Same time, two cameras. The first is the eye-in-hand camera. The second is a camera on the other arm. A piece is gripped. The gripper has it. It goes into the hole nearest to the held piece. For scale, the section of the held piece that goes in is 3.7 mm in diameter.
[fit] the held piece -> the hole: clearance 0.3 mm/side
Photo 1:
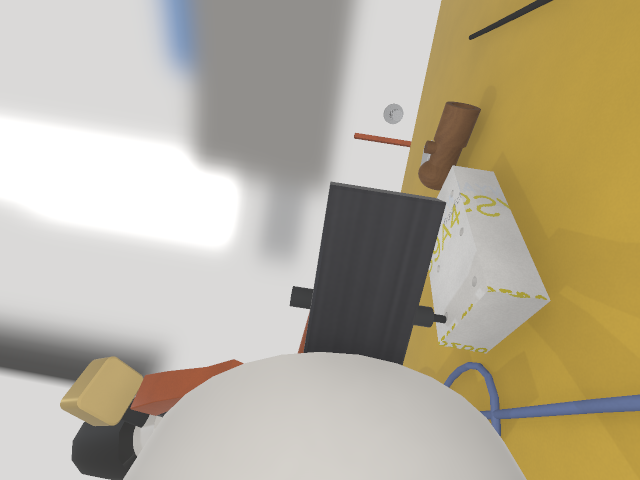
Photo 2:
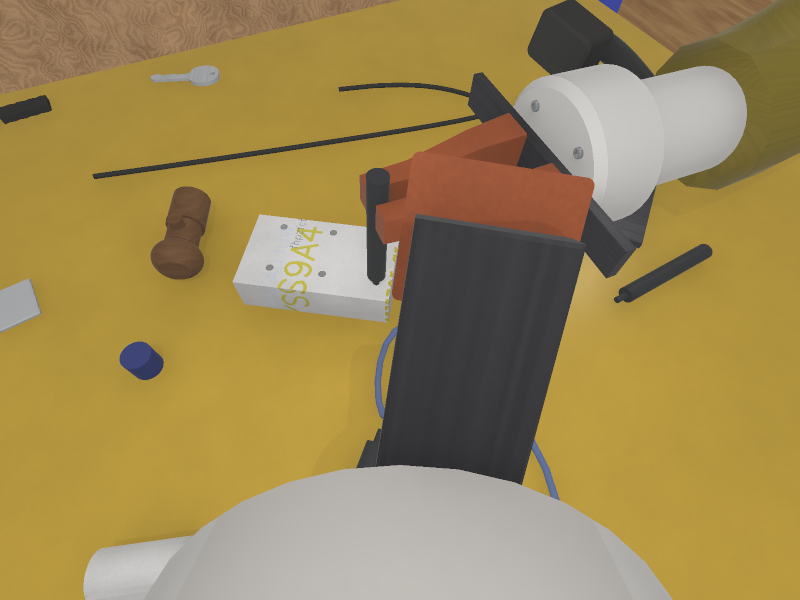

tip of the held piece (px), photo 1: [444, 319]
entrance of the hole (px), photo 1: [446, 316]
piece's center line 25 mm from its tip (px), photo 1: [393, 311]
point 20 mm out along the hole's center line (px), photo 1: [404, 309]
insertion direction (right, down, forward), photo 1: [0.99, 0.16, -0.03]
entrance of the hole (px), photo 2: [375, 280]
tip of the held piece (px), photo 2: [376, 282]
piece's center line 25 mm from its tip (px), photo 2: [376, 253]
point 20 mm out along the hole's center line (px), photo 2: [374, 258]
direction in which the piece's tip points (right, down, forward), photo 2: [-0.05, 0.53, 0.84]
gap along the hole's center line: 0 mm
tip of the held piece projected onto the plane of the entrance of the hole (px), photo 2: [376, 282]
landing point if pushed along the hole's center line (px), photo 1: [445, 319]
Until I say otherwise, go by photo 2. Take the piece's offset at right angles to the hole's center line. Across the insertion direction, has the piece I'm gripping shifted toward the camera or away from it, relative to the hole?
It has shifted toward the camera.
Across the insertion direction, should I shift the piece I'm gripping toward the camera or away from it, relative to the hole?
I should shift it away from the camera.
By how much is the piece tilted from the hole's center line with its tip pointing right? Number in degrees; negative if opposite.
-2
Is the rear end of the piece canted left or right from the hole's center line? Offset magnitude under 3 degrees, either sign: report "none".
none
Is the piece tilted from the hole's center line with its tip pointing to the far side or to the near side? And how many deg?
1 degree to the near side
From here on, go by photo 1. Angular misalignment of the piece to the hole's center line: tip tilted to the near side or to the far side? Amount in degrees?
2 degrees to the far side
